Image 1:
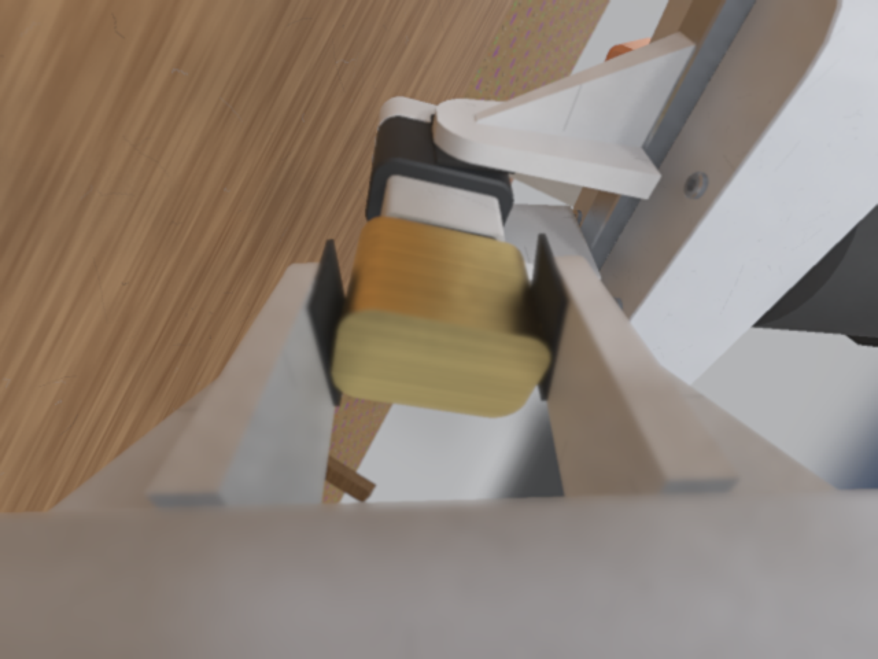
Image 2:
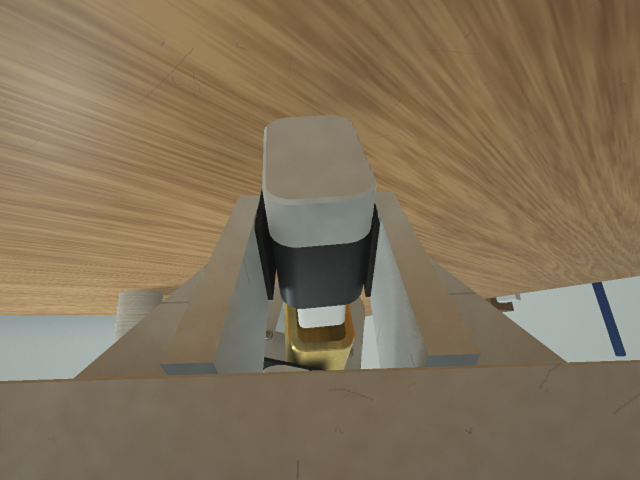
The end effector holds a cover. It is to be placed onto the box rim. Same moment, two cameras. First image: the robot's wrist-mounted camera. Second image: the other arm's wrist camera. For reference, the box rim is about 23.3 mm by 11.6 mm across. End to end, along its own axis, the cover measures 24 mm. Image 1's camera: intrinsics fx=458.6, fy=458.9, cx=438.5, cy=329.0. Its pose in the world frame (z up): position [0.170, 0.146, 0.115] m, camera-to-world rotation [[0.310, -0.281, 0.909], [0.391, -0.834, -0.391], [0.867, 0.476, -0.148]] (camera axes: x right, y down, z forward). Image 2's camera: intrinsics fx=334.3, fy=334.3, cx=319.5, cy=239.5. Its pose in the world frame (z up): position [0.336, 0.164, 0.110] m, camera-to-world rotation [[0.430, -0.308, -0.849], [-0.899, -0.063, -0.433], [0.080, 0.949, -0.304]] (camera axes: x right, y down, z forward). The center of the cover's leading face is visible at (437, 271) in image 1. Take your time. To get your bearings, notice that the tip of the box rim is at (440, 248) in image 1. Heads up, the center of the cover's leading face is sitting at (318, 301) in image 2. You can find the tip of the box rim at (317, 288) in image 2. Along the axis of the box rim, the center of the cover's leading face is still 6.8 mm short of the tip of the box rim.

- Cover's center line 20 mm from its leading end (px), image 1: (439, 348)
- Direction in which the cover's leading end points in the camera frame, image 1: [-0.01, -0.67, 0.74]
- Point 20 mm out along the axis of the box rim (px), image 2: (319, 328)
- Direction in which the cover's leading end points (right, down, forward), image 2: [0.10, -0.70, -0.71]
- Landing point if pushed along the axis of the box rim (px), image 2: (317, 286)
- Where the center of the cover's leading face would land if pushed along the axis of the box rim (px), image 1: (436, 247)
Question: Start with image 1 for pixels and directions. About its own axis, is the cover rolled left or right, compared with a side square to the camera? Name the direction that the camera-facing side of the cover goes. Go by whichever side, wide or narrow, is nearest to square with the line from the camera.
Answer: Right
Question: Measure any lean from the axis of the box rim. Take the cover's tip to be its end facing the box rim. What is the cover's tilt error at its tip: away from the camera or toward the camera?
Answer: The tip is off by 6° away from the camera.
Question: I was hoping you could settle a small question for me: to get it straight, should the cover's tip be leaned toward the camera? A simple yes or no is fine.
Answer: Yes
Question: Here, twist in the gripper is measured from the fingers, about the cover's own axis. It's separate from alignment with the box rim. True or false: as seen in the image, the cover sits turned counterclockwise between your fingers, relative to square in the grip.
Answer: False
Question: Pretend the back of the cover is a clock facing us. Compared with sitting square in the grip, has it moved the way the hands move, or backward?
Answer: It has moved the way the hands move, 16°.
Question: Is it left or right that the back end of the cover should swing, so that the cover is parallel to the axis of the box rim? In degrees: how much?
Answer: 0°
